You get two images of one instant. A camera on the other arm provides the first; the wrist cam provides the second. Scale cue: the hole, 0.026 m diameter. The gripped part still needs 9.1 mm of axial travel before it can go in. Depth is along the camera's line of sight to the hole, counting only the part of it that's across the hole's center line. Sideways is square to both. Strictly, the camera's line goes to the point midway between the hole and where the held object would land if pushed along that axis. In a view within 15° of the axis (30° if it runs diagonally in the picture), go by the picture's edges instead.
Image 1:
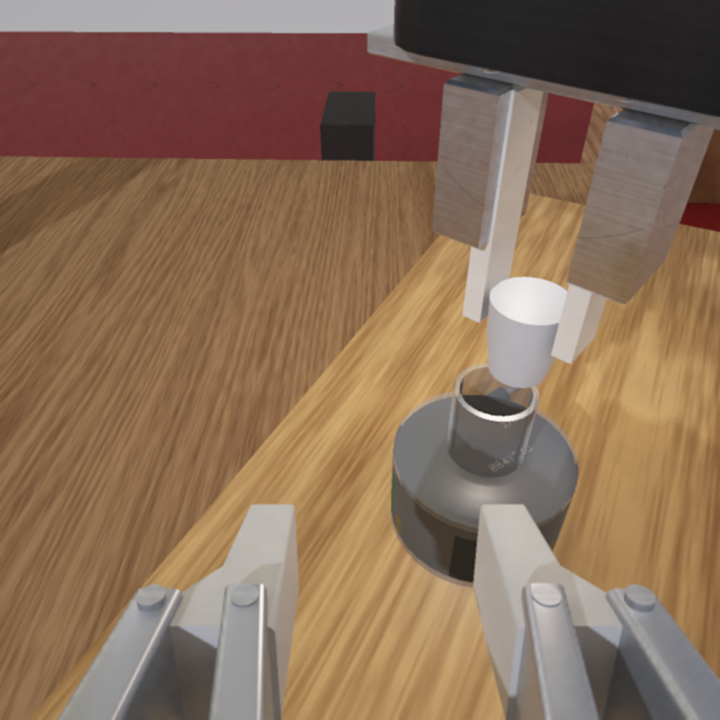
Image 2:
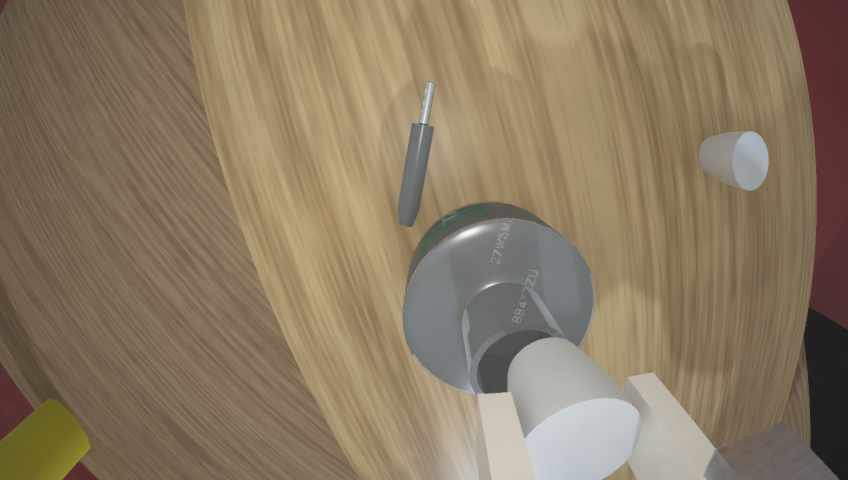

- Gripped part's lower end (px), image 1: (517, 368)
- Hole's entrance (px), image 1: (496, 390)
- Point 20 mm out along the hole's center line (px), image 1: (504, 347)
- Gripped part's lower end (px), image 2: (545, 371)
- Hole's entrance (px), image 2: (522, 370)
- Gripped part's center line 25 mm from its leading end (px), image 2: (575, 437)
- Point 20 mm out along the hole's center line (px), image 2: (539, 416)
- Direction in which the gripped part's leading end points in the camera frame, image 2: [0.02, -0.26, 0.97]
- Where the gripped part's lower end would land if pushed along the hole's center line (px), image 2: (537, 353)
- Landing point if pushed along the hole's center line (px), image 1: (513, 387)
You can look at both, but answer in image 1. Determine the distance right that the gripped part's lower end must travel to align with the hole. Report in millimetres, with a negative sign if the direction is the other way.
-5.6
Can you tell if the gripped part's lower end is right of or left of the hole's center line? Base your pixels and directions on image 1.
Right
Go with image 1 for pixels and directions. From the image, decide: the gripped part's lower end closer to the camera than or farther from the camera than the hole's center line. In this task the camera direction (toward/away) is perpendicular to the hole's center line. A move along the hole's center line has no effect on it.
Farther
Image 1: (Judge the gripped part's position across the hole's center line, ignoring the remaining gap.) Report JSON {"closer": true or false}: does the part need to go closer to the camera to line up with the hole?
{"closer": true}
